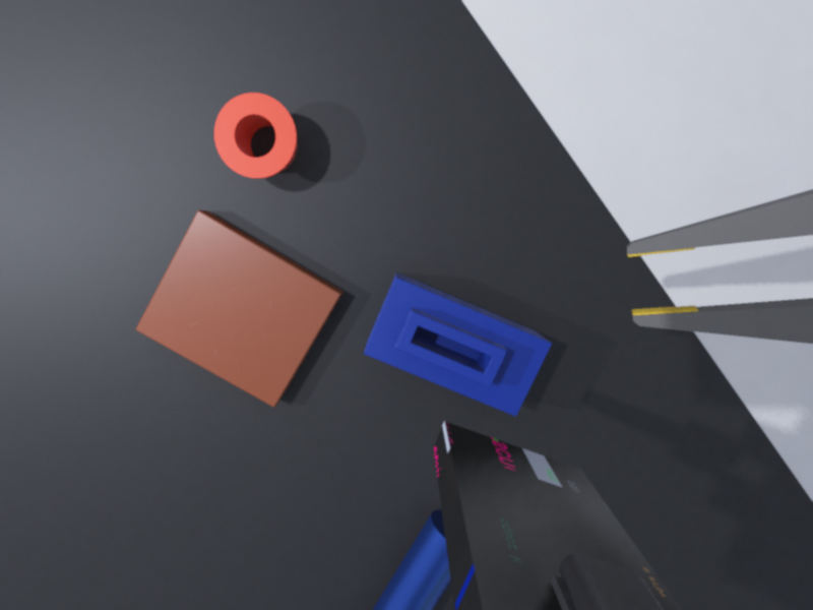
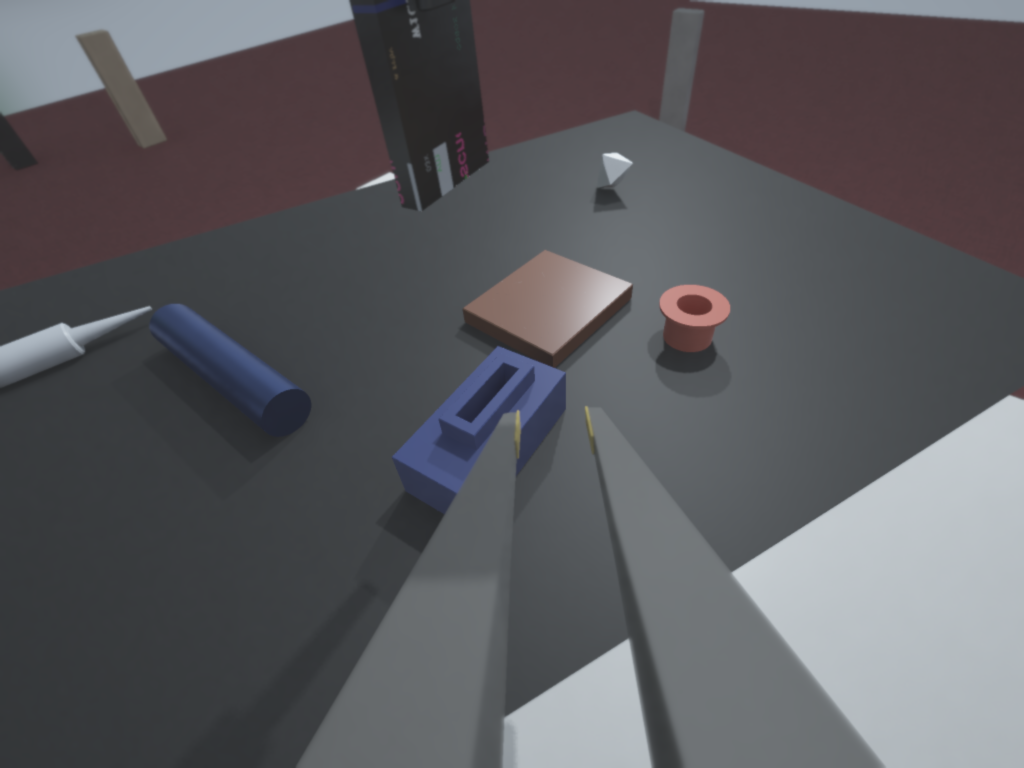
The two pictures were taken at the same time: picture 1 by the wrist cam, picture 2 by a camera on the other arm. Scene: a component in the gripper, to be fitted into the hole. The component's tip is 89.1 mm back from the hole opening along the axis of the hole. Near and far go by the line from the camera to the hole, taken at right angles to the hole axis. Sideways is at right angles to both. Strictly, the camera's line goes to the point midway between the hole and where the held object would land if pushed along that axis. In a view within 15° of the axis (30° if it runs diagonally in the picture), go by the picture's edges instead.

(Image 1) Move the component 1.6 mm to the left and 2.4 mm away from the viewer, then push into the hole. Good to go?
No. That move goes the wrong way. Twist the component 3 deg clockwise, as seen from its back end. Move the component 1.6 mm to the left and 2.4 mm toward the viewer. Then slide it straight in.
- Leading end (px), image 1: [507, 457]
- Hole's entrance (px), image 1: [451, 349]
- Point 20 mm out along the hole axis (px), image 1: [457, 363]
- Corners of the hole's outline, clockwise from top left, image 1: [417, 325], [492, 357], [484, 373], [410, 342]
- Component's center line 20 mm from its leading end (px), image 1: [531, 513]
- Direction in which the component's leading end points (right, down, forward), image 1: [0.01, -0.17, 0.98]
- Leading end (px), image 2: [448, 183]
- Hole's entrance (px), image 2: [488, 391]
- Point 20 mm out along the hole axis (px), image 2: [482, 355]
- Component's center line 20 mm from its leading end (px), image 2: [434, 107]
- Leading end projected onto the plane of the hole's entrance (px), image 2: [483, 395]
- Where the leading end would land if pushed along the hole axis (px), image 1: [457, 353]
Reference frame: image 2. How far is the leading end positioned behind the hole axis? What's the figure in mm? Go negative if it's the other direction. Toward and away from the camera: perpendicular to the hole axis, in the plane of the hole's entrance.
-1.9
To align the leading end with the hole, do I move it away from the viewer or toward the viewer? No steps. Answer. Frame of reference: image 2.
Away
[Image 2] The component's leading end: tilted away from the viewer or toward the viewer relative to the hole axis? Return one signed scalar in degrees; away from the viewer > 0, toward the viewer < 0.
-1
